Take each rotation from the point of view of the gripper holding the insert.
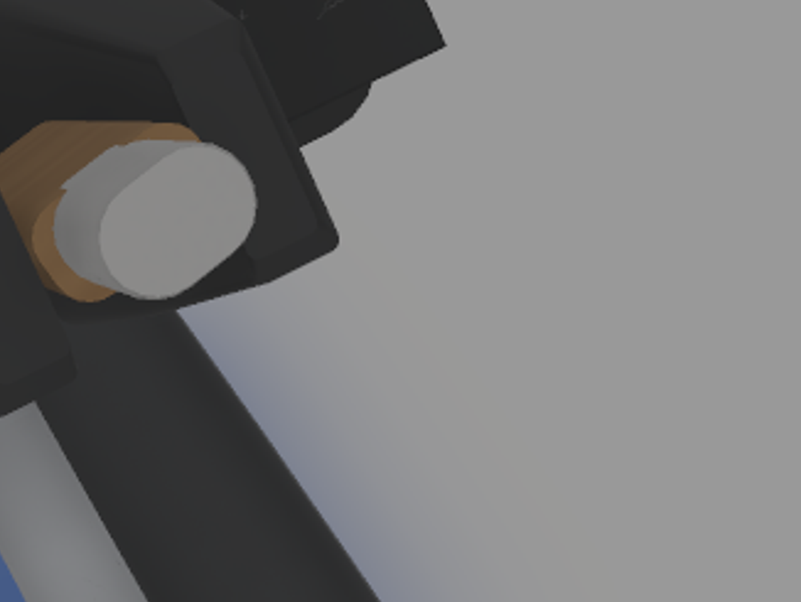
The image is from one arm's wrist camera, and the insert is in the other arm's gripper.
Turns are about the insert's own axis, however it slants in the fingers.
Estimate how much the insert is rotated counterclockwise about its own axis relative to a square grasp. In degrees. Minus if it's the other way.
-12

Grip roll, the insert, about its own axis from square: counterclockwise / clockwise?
clockwise
